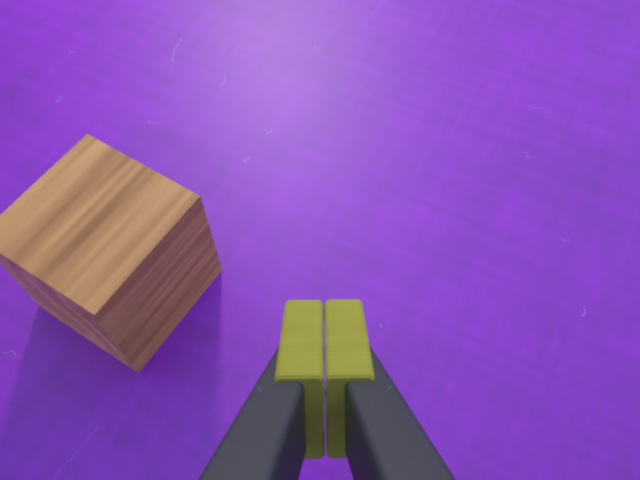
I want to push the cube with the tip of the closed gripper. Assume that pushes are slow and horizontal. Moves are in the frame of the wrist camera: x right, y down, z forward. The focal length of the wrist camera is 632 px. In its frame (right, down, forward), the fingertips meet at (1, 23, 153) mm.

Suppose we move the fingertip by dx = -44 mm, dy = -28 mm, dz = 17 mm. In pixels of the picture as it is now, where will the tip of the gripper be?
(161, 221)

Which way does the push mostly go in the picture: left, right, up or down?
left

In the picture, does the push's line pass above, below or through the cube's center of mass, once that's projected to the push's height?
Above it

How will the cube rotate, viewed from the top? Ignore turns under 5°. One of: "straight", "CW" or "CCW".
CCW

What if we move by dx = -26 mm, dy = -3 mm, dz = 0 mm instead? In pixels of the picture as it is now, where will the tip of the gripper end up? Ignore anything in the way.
(217, 321)

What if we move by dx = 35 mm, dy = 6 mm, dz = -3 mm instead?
(470, 362)

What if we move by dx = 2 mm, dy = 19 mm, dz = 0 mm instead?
(332, 413)
